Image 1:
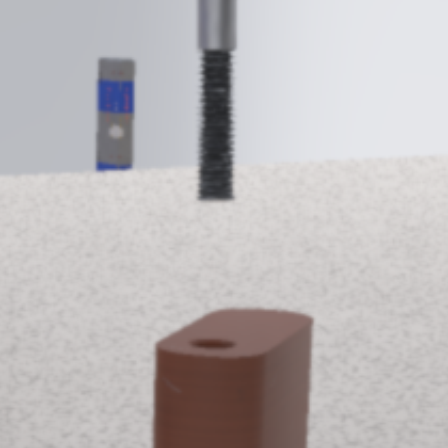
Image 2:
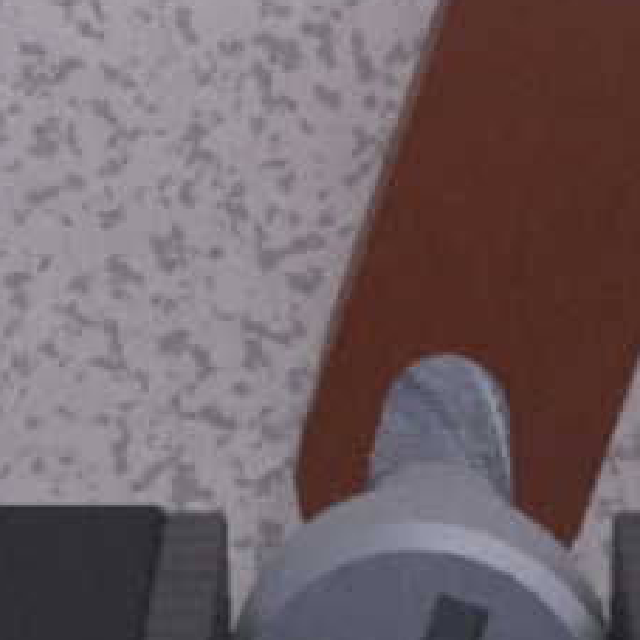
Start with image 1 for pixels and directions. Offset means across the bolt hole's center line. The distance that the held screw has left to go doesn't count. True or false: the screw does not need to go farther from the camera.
True
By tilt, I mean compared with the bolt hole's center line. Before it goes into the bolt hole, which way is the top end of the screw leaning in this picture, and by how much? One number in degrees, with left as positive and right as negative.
2°
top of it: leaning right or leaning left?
left
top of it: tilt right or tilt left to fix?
right
